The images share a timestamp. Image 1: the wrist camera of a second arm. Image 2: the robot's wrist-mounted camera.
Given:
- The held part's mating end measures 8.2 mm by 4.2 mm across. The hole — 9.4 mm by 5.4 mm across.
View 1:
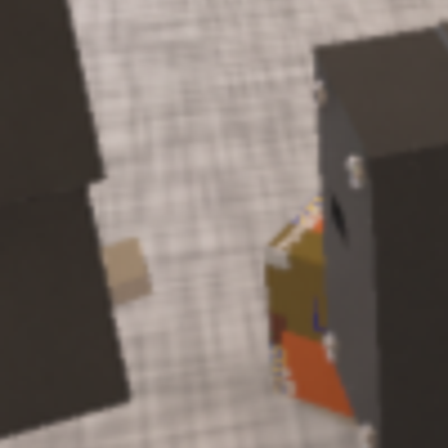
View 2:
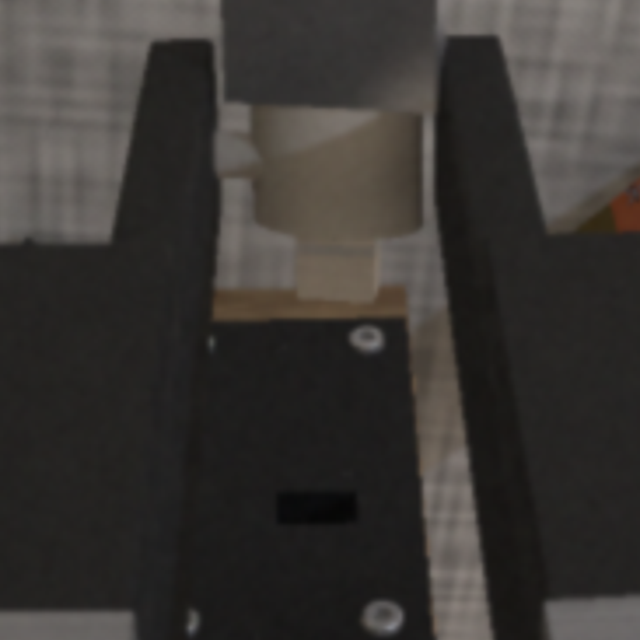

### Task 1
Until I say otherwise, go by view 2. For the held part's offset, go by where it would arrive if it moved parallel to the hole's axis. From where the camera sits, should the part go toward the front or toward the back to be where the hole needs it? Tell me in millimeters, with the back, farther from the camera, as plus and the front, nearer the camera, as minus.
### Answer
-3.5 mm

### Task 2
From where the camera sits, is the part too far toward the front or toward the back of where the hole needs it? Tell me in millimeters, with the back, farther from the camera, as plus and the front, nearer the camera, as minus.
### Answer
+3.5 mm

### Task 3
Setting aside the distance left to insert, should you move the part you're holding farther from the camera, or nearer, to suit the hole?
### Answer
Nearer

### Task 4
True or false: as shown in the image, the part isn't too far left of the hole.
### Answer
True

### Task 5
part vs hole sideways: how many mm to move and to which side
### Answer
3.1 mm, left

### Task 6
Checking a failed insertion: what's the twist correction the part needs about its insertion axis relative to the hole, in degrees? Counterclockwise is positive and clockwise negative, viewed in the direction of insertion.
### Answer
10°

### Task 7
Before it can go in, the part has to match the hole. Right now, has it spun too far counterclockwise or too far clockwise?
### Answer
clockwise

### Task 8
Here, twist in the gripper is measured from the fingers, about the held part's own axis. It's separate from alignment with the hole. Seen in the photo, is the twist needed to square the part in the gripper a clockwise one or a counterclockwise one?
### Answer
It's a counterclockwise twist.

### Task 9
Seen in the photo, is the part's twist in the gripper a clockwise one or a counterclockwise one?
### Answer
It's a clockwise twist.

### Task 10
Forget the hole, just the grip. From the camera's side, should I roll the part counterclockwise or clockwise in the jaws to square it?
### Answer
counterclockwise

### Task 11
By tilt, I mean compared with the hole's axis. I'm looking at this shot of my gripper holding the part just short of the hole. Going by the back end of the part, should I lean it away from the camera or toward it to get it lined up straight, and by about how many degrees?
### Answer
Toward the camera, 9°
